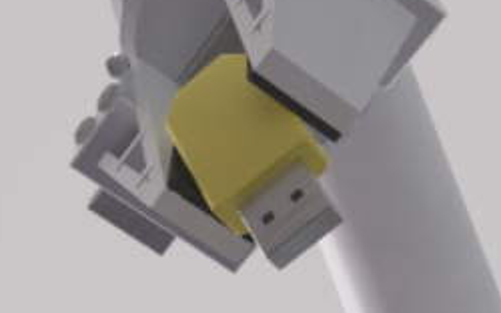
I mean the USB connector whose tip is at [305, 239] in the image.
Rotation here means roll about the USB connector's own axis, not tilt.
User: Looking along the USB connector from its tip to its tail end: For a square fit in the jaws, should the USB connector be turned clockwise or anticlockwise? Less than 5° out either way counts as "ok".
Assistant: Anticlockwise

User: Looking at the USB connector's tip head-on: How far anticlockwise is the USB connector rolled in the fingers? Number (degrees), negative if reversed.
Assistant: -16.8

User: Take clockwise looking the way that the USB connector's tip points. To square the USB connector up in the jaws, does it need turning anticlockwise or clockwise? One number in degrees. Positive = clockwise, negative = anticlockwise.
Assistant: 16.8
